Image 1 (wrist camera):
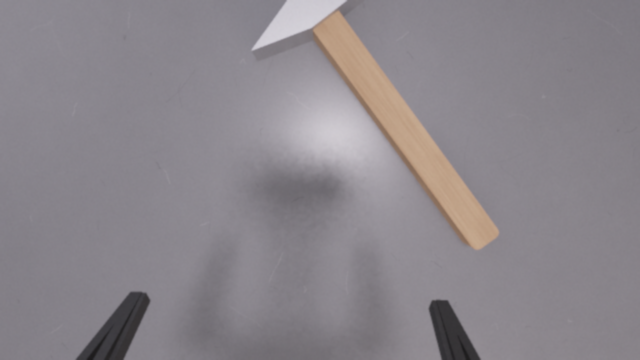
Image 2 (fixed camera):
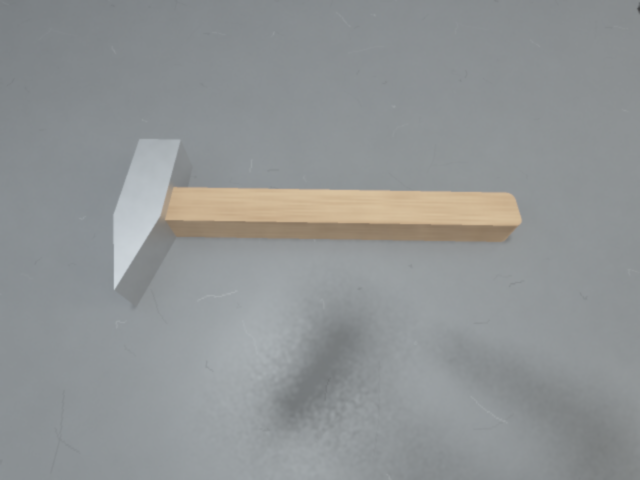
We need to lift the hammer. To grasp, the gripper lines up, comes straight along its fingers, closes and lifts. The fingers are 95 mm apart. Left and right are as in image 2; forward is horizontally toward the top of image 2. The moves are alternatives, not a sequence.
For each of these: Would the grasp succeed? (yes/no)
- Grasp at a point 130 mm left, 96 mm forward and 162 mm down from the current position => no
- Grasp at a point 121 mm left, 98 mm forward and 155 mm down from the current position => no
